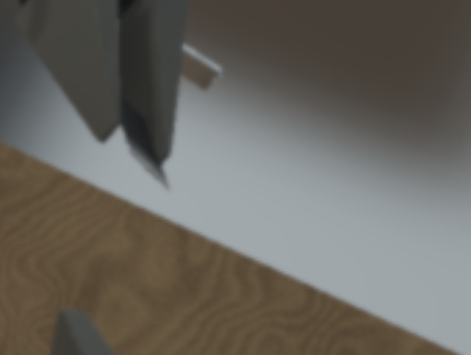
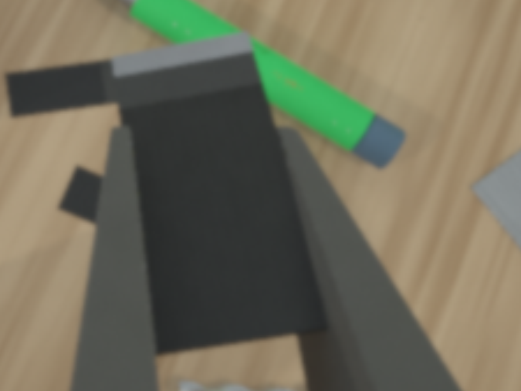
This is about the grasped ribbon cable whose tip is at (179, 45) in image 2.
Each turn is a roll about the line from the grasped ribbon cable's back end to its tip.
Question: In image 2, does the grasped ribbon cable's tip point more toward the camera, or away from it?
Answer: Away

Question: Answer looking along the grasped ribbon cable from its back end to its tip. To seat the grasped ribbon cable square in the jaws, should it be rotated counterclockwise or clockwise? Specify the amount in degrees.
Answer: 12° clockwise

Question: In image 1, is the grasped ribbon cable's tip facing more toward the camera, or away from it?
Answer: Toward

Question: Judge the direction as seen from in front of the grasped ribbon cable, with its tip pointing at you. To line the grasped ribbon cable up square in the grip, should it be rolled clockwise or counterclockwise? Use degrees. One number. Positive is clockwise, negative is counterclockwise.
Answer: -12
